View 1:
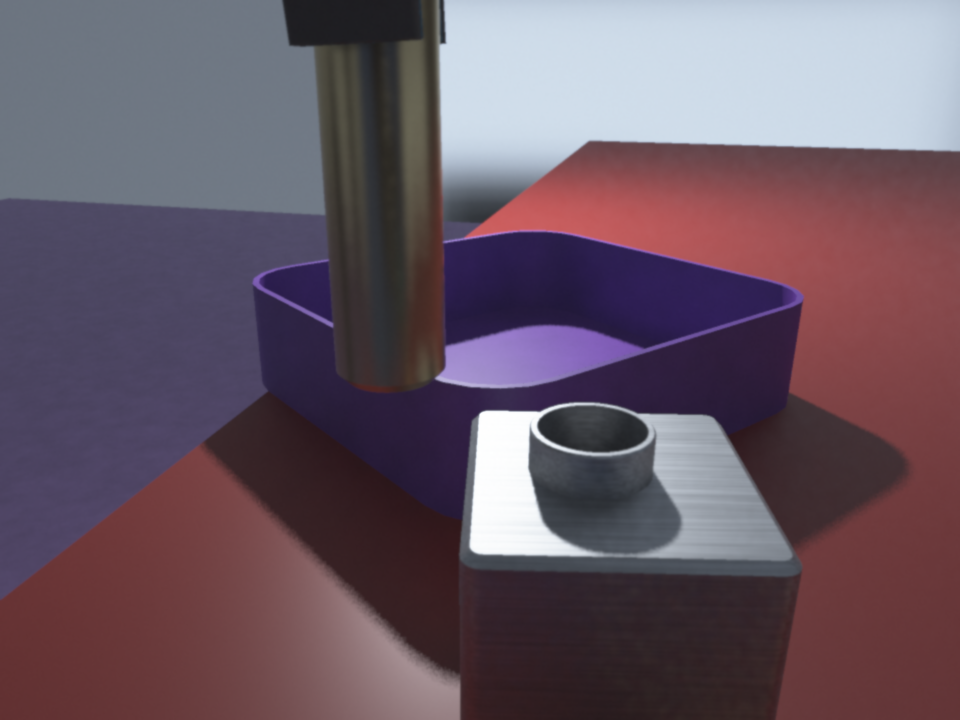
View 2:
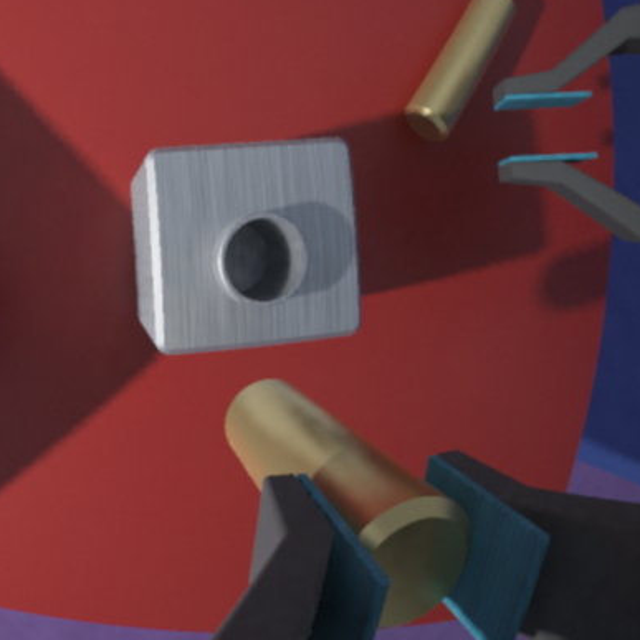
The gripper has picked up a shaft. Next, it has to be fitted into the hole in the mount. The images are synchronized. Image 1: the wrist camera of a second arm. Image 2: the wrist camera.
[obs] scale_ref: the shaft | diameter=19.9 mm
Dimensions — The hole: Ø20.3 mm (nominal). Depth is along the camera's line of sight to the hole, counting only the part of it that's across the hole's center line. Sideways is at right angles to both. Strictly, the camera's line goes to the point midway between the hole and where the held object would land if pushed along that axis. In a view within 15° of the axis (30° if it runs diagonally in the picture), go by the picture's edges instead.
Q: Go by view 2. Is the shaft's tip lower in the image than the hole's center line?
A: yes
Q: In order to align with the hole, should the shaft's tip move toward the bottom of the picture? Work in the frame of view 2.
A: no
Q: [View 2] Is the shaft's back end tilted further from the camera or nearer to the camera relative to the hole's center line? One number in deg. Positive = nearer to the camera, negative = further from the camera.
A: 0
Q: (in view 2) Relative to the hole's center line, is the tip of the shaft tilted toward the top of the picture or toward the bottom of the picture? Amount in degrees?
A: up, 1°
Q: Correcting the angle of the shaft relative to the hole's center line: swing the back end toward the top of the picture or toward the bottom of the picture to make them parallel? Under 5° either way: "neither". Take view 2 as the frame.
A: neither
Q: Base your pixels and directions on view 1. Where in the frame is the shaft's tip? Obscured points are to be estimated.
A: (391, 376)
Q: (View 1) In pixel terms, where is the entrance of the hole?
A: (592, 427)
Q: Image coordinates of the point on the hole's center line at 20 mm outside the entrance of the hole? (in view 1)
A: (598, 322)
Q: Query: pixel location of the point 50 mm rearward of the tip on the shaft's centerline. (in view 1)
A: (379, 87)
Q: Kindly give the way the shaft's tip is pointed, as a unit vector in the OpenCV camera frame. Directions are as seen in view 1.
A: [0.00, 0.94, 0.35]
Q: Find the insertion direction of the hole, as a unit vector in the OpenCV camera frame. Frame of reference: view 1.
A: [-0.01, 0.93, 0.36]
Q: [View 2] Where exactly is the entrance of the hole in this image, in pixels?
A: (264, 259)
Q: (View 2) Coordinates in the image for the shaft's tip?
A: (265, 418)
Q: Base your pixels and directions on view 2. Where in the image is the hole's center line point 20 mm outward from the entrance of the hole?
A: (291, 261)
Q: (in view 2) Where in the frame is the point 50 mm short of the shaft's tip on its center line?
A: (345, 502)
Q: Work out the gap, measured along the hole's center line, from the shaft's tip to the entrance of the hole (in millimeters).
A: 8.1 mm
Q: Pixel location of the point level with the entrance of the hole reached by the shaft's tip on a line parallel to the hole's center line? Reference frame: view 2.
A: (256, 409)
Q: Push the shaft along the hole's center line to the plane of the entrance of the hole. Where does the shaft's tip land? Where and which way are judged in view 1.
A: (393, 416)
